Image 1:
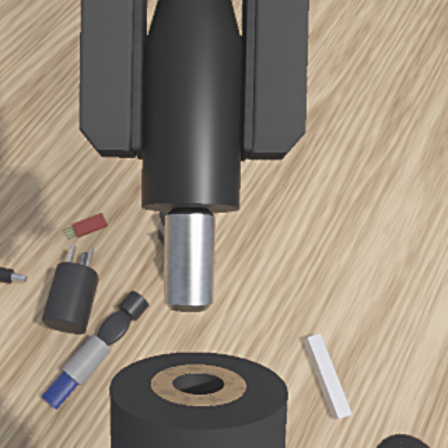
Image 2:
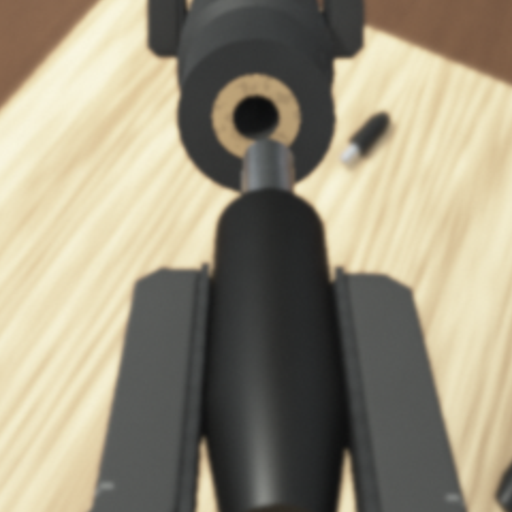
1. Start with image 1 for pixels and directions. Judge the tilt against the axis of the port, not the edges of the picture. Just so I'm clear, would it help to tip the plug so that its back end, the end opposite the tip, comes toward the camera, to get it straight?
Yes
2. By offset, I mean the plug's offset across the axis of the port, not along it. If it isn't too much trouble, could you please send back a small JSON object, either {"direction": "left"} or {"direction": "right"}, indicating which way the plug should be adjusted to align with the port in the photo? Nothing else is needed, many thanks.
{"direction": "right"}
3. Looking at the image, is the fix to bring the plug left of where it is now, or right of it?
The fix is to bring it right.
